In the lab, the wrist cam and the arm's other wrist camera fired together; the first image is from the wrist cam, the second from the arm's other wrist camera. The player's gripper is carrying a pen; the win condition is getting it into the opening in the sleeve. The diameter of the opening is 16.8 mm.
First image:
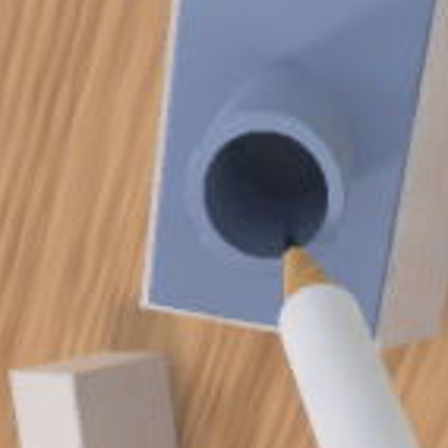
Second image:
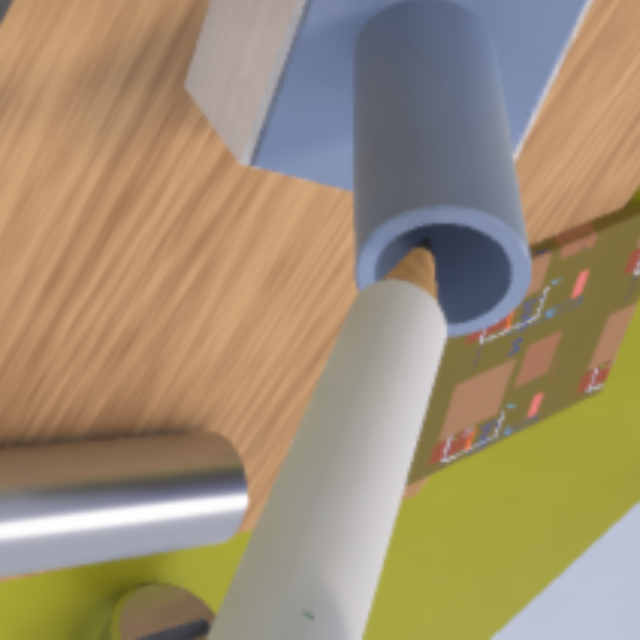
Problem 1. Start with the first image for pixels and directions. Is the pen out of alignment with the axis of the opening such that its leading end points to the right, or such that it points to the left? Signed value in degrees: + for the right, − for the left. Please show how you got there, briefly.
Leading end at [288, 238]
30 mm back along its center line: [334, 359]
If it were straight, that would be at [271, 297]
The difference has a component of 59.4 px to the right
At about 8.4 px/mm, that's 59.4 / 8.4 = 7.1 mm
Its rear end leans asin(7.1 / 30) = 14° that way, so its leading end points to the left
Final answer: -14
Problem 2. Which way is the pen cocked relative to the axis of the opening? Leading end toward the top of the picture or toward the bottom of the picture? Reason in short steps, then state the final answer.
Leading end at [288, 238]
30 mm back along its center line: [334, 359]
If it were straight, that would be at [271, 297]
The difference has a component of 67.6 px toward the bottom of the picture
At about 8.24 px/mm, that's 67.6 / 8.24 = 8.2 mm
Its rear end leans asin(8.2 / 30) = 16° that way, so its leading end points toward the top of the picture
Final answer: Up
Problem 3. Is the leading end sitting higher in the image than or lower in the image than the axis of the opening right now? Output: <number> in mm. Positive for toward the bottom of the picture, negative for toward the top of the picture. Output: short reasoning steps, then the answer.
Leading end at [288, 238], opening at [266, 195]
Gap along the axis ≈ 0.3 mm
Pushed straight in, it lands at [288, 237]
Its miss has a component of 41.7 px toward the bottom of the picture
Scale that way ≈ 7.56 px/mm
Offset = 41.7 / 7.56 = 5.5 mm
Final answer: 5.5
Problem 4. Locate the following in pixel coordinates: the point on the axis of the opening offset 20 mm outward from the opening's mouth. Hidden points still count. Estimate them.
[253, 229]
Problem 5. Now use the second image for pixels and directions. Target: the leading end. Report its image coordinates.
[427, 241]
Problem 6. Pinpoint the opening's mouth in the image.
[442, 275]
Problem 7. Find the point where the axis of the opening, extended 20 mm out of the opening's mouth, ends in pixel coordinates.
[454, 405]
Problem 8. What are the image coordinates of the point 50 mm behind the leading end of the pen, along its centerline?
[340, 485]
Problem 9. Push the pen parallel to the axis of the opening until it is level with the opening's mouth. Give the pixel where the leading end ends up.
[426, 239]
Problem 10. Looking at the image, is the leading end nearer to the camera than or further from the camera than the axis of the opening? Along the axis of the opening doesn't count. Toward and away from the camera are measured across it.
Nearer
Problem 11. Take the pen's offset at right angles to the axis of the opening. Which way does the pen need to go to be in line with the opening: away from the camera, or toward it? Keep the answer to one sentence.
It needs to go away from the camera.
